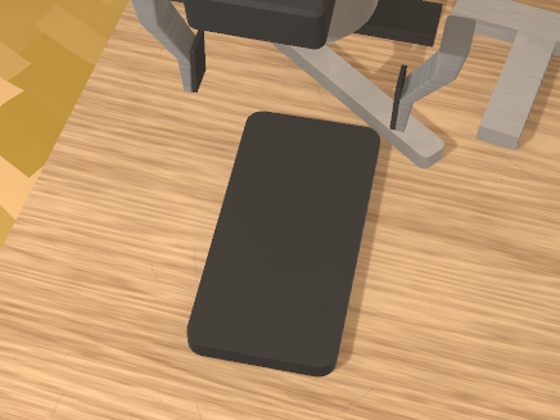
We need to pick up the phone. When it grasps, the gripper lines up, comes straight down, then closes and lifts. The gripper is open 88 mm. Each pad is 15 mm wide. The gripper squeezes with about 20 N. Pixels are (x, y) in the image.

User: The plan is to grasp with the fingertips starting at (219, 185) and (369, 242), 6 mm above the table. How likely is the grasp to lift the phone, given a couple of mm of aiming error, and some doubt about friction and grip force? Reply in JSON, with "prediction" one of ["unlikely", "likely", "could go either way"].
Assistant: {"prediction": "likely"}
